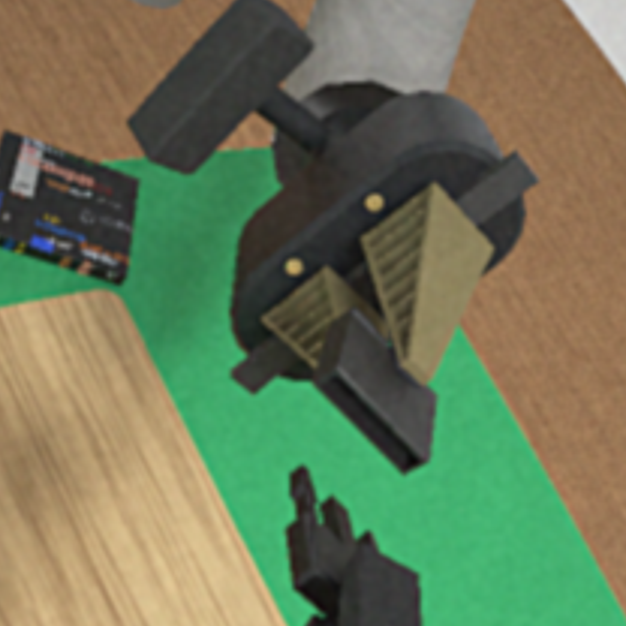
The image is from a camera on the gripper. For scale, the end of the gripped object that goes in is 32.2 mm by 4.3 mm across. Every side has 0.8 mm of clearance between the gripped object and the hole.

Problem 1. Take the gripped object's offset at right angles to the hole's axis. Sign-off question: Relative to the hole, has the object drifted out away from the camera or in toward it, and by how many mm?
Out away from the camera, 11.7 mm
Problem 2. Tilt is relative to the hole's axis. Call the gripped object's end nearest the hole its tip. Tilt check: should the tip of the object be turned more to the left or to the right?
right
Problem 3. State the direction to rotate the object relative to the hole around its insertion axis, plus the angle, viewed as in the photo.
counterclockwise, 3°
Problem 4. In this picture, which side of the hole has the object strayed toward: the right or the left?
It has strayed toward the left.
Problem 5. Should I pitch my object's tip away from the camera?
No.
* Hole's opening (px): (372, 424)
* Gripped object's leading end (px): (333, 506)
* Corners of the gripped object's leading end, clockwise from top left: (288, 473), (302, 463), (375, 536), (362, 546)
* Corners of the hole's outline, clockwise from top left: (319, 385), (337, 374), (422, 461), (404, 471)
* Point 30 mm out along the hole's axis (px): (355, 505)
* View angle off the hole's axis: 39 degrees
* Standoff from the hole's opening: 19.9 mm
